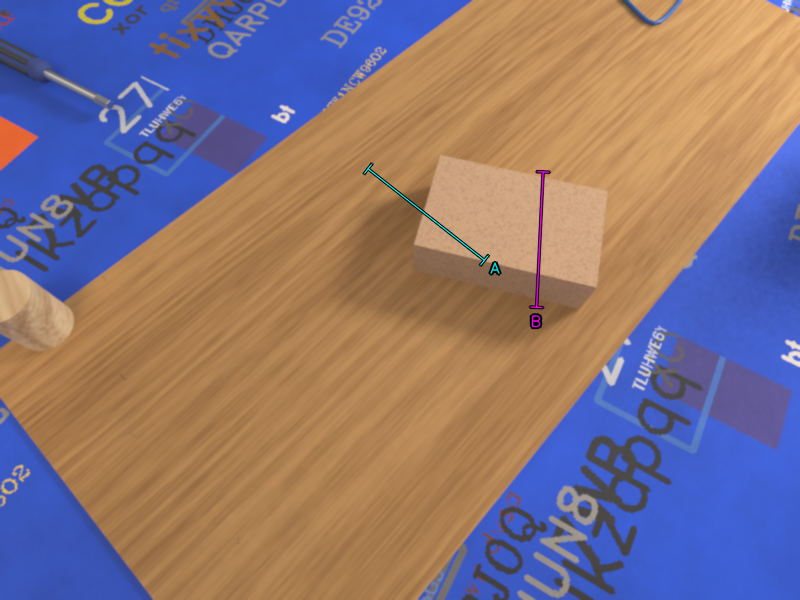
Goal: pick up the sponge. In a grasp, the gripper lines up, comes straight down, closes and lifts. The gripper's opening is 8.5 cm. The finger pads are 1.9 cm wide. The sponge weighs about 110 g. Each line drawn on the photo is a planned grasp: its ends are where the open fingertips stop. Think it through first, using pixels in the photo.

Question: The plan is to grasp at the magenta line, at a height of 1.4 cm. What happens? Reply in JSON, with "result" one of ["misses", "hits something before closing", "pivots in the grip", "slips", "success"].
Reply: Open fingertips: (536, 307) and (543, 171)
Way in: clear.
The fingers overlap it by 1.2 cm from their tips.
Width at the pads: 6.0 cm
Once gripped, the pads press on it about 5° from head-on.
Weight: about 110 g
Center of mass: (508, 230), 1.6 cm horizontally from the middle of where it's gripped
The pads can hold that.
Answer: {"result": "success"}
